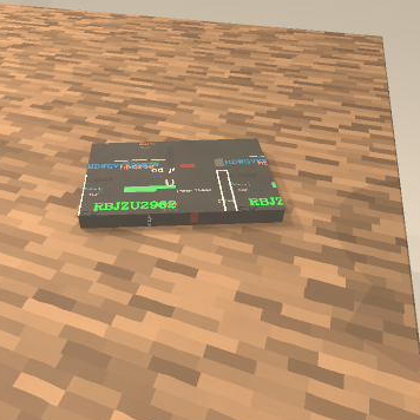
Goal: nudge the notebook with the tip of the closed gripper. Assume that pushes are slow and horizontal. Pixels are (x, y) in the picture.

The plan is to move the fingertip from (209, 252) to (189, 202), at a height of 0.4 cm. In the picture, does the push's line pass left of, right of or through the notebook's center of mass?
Through it

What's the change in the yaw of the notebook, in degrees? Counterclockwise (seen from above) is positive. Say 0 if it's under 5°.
0
